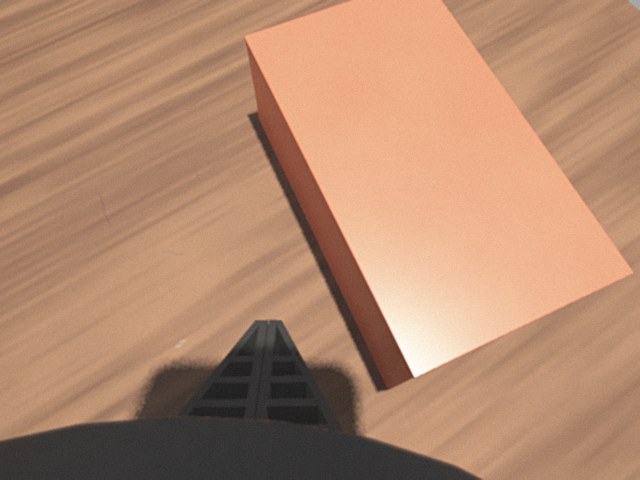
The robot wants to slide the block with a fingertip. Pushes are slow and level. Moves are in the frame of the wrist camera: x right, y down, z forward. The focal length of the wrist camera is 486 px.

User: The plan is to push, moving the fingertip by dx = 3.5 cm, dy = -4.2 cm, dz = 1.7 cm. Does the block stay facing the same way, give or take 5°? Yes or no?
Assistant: Yes
